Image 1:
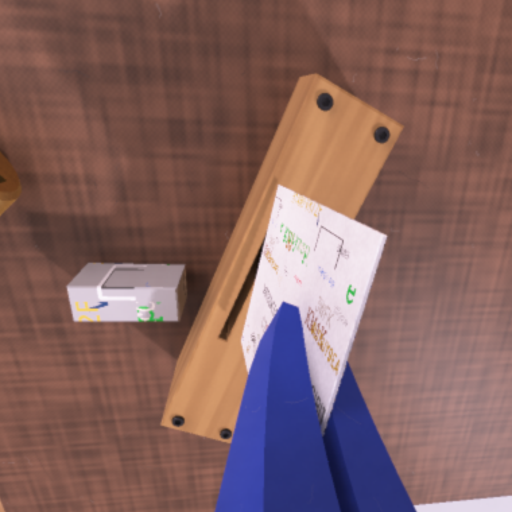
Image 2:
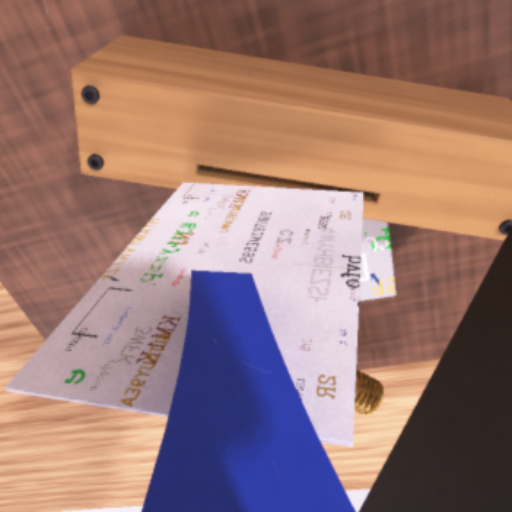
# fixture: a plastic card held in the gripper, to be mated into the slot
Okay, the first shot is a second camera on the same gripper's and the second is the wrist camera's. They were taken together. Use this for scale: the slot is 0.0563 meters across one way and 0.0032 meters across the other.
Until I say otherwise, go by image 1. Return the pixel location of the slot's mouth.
(252, 274)
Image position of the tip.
(260, 266)
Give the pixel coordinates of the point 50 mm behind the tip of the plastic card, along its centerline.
(287, 321)
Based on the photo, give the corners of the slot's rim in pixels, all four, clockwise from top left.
(283, 197), (292, 202), (226, 341), (218, 338)
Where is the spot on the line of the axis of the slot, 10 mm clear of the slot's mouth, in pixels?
(253, 286)
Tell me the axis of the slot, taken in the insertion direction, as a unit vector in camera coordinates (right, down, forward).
[-0.15, -0.46, 0.87]
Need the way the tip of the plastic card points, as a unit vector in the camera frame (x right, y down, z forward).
[-0.25, -0.35, 0.90]
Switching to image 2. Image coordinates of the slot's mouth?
(287, 184)
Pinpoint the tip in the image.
(270, 188)
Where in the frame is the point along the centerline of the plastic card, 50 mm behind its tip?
(227, 281)
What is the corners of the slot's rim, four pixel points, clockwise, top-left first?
(196, 165), (379, 194), (376, 203), (195, 175)
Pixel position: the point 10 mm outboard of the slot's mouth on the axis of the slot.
(287, 200)
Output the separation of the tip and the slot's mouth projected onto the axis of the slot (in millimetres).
5 mm
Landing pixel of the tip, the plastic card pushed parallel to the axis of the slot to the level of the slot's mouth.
(270, 181)
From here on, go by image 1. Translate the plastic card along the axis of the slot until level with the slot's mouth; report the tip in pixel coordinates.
(259, 261)
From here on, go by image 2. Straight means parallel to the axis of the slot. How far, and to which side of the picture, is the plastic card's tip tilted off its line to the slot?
8° to the right
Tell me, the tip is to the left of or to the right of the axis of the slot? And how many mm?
left, 5 mm
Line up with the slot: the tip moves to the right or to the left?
right
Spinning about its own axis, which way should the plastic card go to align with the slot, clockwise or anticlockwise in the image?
It should go clockwise.
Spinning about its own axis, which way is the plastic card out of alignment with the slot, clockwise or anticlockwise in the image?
It's out anticlockwise.
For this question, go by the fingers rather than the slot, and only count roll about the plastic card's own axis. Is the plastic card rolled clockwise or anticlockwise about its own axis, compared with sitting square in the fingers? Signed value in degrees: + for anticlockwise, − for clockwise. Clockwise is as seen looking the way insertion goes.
10
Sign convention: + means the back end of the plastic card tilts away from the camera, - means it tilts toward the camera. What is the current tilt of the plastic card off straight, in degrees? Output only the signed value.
-4
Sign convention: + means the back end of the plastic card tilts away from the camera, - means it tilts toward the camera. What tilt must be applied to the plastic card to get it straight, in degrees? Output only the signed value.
+4
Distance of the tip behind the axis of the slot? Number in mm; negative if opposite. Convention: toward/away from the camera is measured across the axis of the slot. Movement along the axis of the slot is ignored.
-1
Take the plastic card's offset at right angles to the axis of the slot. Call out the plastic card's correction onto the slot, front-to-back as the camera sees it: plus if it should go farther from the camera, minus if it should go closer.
+1 mm
